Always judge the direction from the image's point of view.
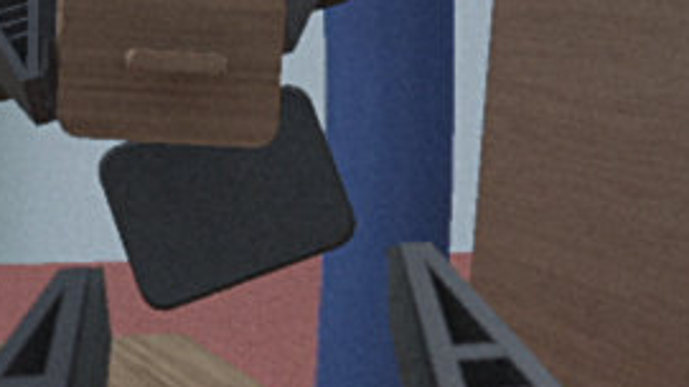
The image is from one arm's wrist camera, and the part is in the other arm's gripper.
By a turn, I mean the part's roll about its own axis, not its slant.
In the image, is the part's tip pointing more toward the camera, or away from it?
toward
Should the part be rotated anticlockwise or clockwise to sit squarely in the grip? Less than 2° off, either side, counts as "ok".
anticlockwise
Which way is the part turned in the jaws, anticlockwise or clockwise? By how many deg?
clockwise, 20°
